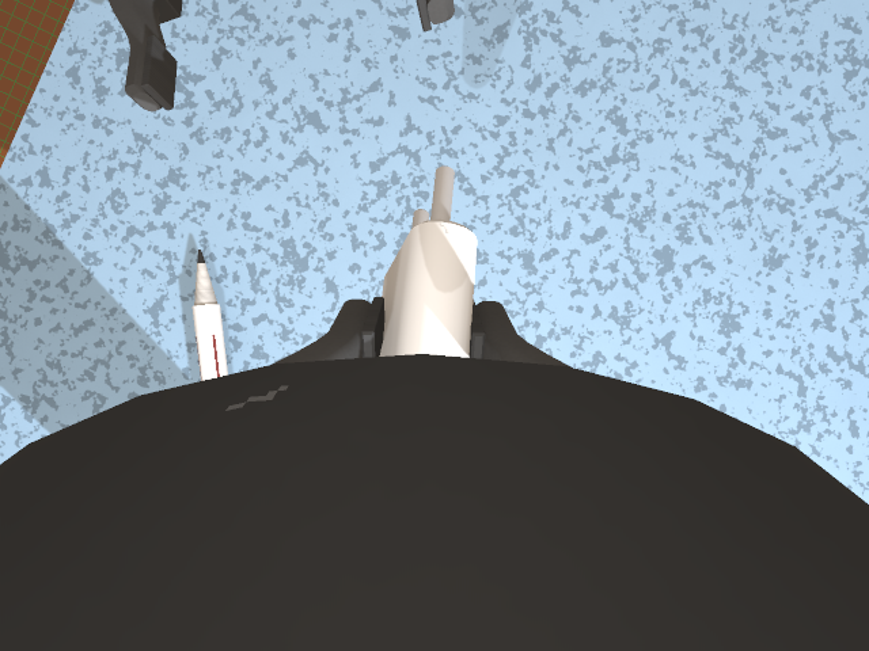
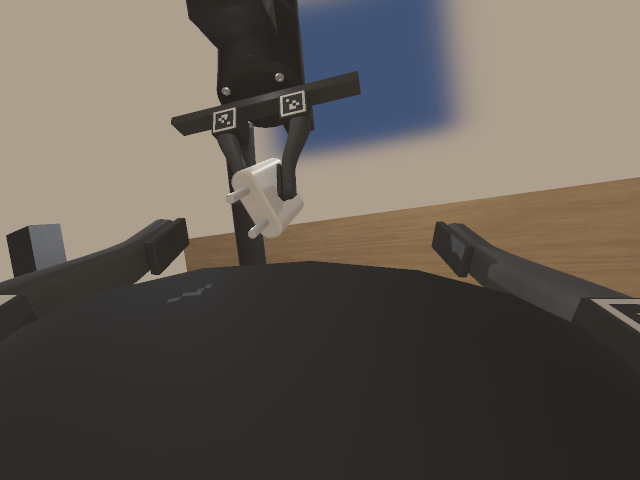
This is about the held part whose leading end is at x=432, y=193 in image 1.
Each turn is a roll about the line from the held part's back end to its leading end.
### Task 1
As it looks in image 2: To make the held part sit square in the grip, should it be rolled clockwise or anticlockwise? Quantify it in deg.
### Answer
clockwise, 17 deg
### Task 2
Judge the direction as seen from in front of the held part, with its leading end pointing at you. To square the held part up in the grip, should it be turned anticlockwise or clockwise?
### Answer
clockwise
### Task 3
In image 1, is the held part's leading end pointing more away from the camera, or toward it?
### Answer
away
